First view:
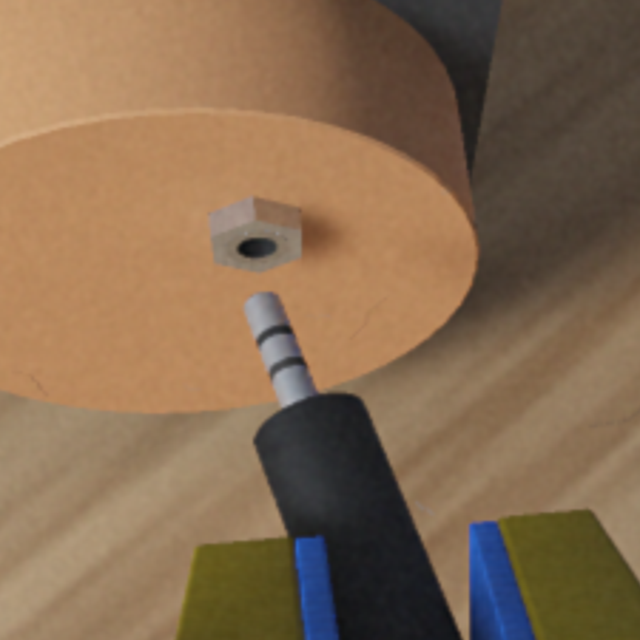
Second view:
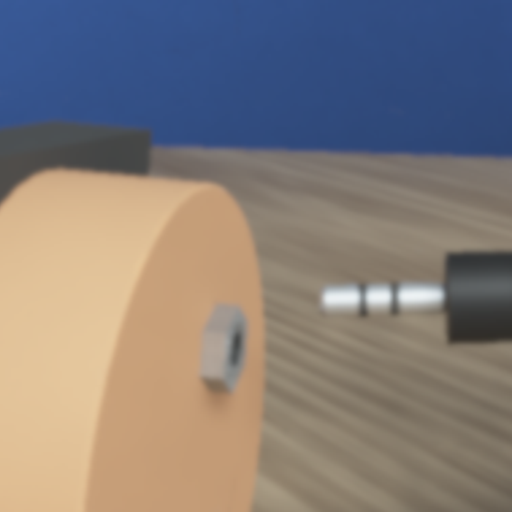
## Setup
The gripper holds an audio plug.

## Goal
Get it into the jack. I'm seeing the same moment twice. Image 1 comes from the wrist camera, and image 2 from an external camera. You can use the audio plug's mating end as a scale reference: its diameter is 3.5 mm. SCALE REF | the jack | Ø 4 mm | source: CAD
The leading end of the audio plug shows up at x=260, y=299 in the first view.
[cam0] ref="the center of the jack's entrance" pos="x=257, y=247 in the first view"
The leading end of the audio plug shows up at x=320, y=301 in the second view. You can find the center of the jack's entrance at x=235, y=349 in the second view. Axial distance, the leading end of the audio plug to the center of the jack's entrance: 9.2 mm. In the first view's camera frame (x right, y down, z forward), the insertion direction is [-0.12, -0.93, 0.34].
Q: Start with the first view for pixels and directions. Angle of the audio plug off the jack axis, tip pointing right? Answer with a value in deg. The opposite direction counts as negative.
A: -13.6
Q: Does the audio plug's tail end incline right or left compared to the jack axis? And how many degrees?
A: right, 13.6 degrees
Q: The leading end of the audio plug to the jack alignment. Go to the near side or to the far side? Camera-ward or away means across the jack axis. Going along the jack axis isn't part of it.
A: far side
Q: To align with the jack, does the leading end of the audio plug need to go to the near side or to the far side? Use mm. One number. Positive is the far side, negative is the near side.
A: 6.4
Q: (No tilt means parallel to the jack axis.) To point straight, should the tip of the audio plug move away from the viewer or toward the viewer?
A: toward
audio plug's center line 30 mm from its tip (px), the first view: x=373, y=586
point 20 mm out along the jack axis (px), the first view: x=274, y=434
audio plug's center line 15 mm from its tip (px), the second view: x=455, y=297
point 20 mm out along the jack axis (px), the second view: x=411, y=367
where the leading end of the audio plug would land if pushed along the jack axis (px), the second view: x=239, y=293
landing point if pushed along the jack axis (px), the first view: x=252, y=212
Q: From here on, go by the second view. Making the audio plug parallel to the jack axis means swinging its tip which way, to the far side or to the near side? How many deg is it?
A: far side, 12.5 degrees
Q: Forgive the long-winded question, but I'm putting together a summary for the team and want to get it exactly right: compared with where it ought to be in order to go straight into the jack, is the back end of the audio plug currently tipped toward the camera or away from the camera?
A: Away
